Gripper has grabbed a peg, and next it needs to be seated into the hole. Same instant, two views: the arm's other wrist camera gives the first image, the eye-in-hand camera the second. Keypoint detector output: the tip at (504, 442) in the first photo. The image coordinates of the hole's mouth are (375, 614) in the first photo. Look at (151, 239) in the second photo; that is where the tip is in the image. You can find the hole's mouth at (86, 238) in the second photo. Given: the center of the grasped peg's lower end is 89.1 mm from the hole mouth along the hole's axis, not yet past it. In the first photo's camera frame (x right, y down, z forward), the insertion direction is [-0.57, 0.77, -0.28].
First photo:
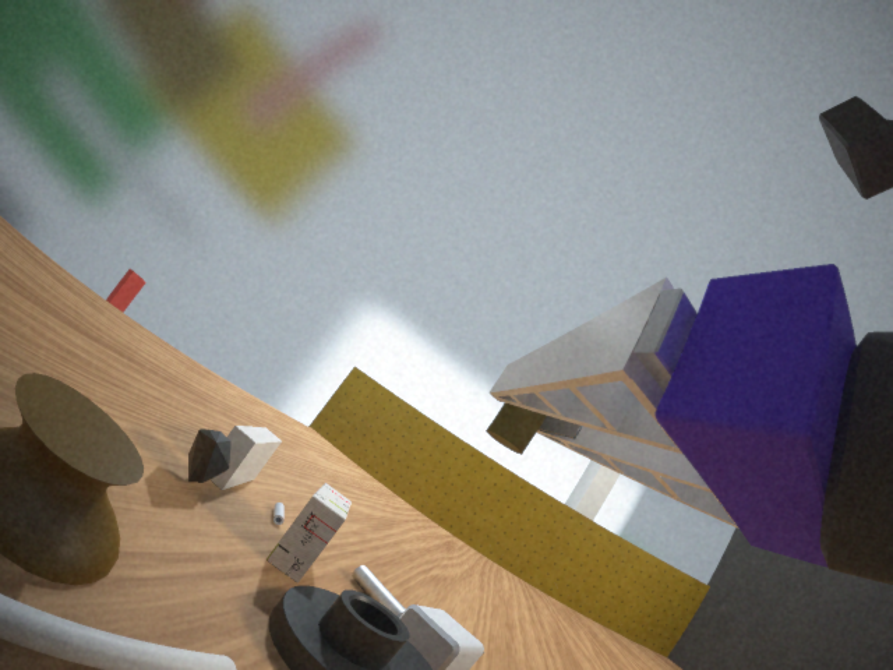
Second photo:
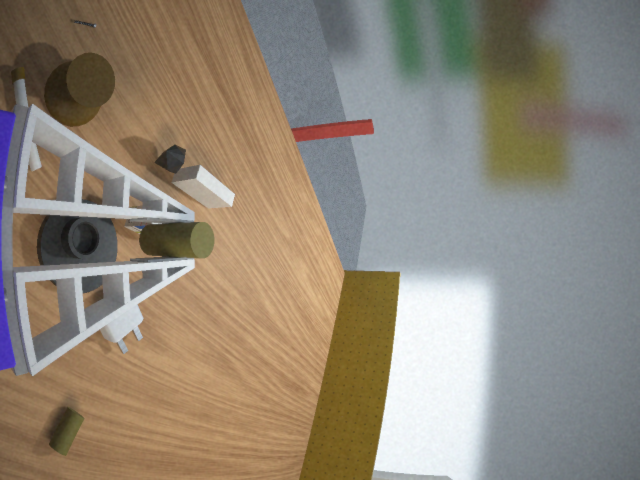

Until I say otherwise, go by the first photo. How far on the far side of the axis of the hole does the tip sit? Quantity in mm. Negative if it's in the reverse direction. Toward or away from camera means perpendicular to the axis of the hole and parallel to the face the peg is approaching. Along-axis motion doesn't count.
+0.8
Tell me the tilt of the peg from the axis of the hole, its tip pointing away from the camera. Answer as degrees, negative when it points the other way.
0
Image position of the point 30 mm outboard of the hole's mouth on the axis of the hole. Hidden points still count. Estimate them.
(418, 560)
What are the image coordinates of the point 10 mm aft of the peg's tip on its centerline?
(517, 422)
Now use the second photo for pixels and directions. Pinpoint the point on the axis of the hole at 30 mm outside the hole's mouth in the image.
(103, 238)
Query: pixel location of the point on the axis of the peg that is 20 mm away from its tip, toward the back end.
(173, 240)
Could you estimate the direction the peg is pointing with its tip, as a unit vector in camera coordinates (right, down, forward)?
[-0.94, 0.00, 0.33]
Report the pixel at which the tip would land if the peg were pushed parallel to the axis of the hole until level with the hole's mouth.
(86, 239)
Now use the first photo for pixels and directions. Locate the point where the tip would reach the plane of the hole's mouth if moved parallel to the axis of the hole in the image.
(377, 615)
